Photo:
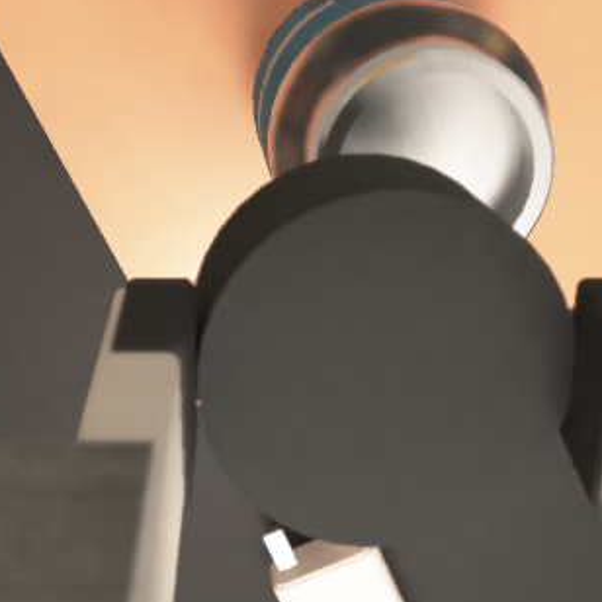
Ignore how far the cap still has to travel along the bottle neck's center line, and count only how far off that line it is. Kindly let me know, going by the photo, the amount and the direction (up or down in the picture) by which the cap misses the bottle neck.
Down, 12 mm

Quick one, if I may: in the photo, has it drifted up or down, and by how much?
Down, 12 mm

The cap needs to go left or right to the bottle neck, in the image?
Right

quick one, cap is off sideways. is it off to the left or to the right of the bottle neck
to the left

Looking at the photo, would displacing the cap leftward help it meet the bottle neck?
No

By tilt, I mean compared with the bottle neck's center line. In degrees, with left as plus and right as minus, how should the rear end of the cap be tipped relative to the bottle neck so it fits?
+2°

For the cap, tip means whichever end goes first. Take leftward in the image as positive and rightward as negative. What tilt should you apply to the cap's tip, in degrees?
-2°
